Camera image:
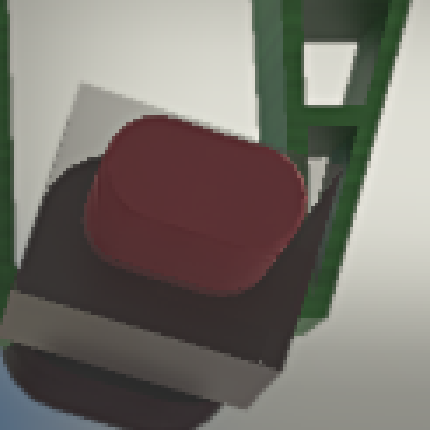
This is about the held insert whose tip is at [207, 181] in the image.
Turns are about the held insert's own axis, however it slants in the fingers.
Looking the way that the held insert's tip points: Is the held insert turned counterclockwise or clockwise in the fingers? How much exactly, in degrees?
counterclockwise, 19 degrees
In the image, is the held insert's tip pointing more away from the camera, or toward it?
toward
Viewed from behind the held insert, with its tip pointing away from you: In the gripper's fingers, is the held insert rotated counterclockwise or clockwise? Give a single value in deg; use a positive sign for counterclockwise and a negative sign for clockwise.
19
